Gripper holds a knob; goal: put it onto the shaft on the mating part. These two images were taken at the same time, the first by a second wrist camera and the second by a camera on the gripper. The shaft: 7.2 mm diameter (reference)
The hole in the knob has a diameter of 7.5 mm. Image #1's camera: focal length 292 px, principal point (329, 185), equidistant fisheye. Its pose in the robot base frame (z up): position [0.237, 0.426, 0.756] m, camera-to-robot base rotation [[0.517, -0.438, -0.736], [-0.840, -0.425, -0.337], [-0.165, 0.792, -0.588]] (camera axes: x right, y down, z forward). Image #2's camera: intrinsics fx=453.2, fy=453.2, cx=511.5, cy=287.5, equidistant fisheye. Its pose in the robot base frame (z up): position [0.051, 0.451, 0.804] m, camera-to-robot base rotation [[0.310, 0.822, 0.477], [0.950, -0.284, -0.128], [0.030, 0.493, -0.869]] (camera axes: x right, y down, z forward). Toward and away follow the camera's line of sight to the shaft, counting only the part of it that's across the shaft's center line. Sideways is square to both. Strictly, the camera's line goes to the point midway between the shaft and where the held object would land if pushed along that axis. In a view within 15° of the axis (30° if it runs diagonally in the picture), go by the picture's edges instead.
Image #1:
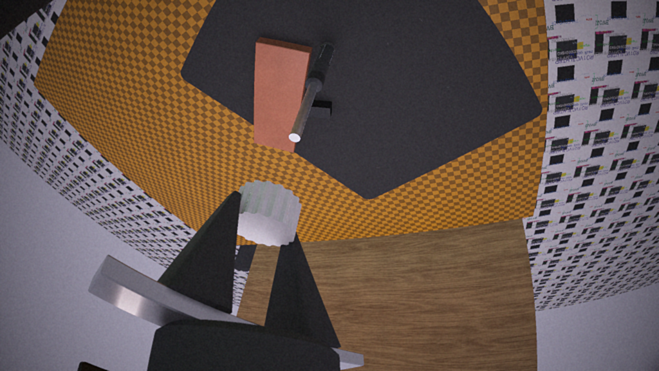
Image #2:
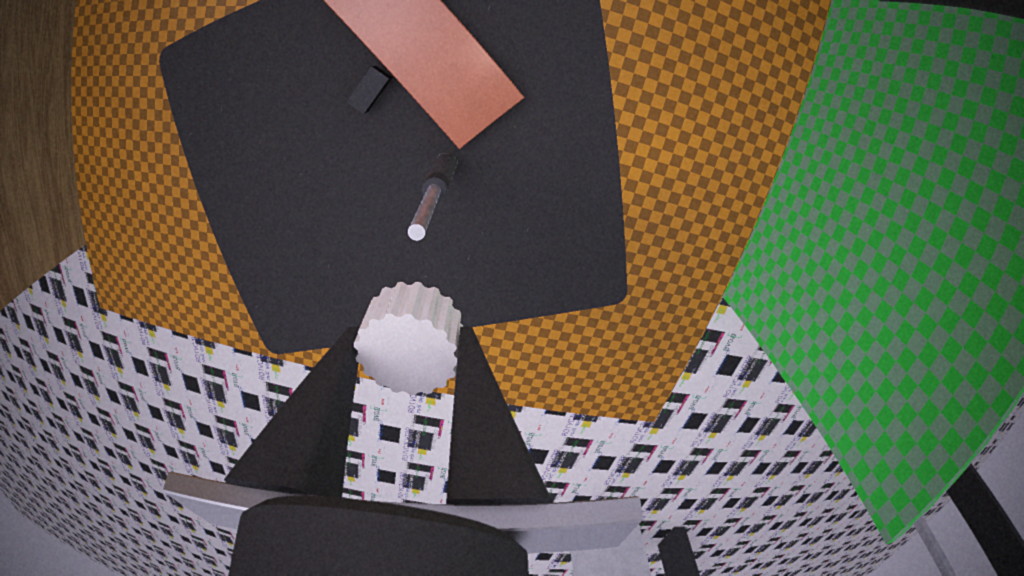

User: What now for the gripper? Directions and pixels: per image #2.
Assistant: Tilt the knob's rear end 2° towards the camera, pivoting on its leading end. Move the knob 10 mm left and 5 mm towards the camera. Then push it straight on.
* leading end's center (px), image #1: (269, 200)
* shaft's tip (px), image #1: (294, 137)
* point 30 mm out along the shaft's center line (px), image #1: (281, 175)
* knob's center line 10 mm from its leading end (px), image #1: (264, 218)
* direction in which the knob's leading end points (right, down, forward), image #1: [0.13, -0.79, 0.60]
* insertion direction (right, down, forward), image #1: [0.17, -0.79, 0.59]
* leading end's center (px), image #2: (414, 323)
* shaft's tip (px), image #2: (416, 232)
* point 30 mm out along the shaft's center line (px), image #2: (403, 264)
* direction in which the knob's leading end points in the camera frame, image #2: [-0.01, -0.53, 0.85]
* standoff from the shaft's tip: 54 mm
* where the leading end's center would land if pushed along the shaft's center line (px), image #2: (434, 251)
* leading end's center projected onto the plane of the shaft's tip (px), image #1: (296, 124)

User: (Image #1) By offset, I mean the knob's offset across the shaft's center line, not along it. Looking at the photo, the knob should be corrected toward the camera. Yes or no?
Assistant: No

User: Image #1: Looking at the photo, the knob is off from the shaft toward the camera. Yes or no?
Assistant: Yes
